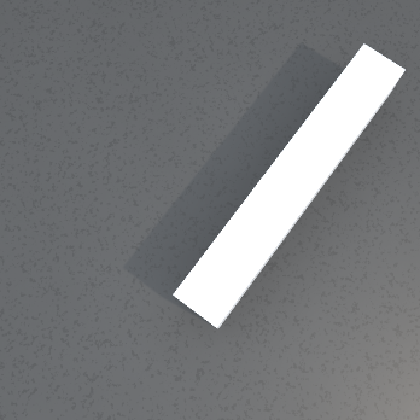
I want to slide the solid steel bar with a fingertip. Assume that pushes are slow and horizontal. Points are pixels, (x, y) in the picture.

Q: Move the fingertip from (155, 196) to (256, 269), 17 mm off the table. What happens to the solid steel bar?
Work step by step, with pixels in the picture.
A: In the picture, it goes mostly right.
The center of mass is at (291, 185).
The push's line passes below the center of mass.
Pushing right, below the center of mass, turns it counterclockwise.
Answer: It slides, and turns counterclockwise by about 20° (seen from above).
